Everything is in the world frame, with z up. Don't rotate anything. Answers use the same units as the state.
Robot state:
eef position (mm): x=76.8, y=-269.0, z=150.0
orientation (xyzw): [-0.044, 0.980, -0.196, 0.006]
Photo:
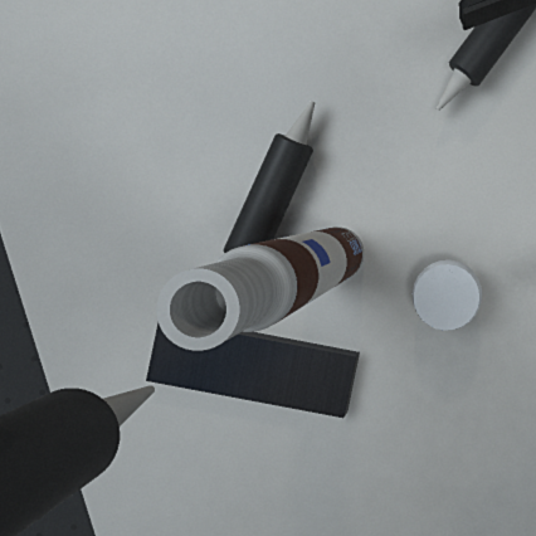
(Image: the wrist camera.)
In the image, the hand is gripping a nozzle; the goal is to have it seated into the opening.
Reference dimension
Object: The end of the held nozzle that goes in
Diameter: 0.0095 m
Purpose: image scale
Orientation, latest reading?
[-0.044, 0.980, -0.196, 0.006]
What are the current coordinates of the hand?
x=76.8, y=-269.0, z=150.0
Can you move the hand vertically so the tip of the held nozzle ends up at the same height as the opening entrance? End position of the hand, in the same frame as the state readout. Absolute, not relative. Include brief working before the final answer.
Now at x=76.8, y=-269.0, z=150.0
Move by x=0.0, y=0.0, z=-6.9
x: 76.8 + 0.0 = 76.8
y: -269.0 + 0.0 = -269.0
z: 150.0 - 6.9 = 143.1
Answer: x=76.8, y=-269.0, z=143.1
